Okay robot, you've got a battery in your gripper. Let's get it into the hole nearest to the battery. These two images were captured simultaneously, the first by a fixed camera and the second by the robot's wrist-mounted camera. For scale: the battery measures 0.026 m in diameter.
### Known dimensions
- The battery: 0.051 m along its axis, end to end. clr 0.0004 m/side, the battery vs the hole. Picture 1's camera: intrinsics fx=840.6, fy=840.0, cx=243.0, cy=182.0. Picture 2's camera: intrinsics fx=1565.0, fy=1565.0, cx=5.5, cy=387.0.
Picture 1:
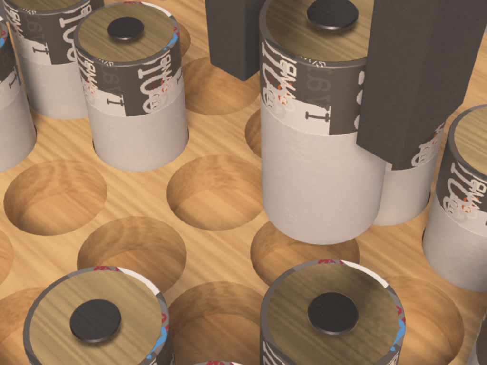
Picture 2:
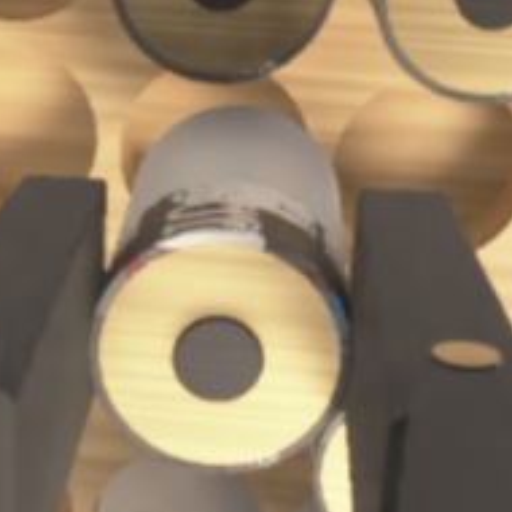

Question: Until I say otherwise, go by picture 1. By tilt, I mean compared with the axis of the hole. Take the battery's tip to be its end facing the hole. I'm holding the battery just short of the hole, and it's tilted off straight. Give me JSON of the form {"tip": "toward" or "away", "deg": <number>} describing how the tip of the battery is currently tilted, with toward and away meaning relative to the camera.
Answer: {"tip": "away", "deg": 2}
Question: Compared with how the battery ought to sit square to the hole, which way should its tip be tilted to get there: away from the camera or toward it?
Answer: Toward it
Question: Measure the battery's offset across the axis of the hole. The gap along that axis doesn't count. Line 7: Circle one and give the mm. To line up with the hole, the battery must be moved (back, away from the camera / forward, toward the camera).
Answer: Back, away from the camera, 3 mm
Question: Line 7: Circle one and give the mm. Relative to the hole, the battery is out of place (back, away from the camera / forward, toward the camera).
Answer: Forward, toward the camera, 3 mm
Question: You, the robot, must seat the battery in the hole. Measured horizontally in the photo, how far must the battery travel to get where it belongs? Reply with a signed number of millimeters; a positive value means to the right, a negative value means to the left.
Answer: -3 mm
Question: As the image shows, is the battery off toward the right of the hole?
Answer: Yes
